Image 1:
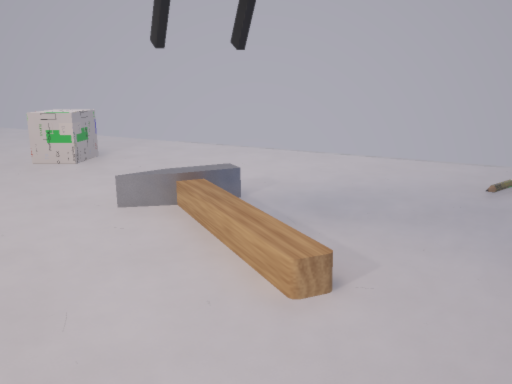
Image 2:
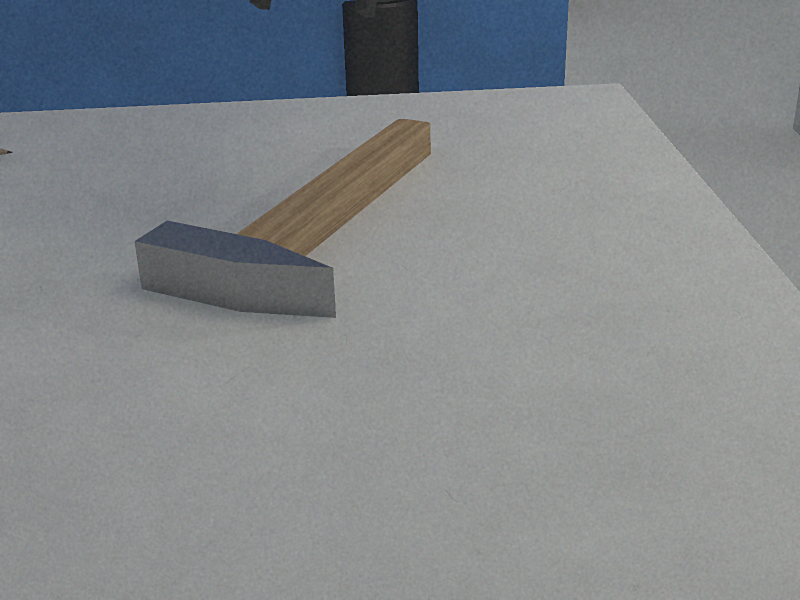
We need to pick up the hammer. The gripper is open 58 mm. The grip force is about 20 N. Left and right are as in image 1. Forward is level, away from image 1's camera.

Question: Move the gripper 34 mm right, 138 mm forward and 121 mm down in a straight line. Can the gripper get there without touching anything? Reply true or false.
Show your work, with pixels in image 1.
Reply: Path of the gripper's tip: [198, 45] to [248, 169]
Height above the table: 141 mm to 21 mm
After 167 mm, a finger hits the hammer at [217, 166].
Answer: false
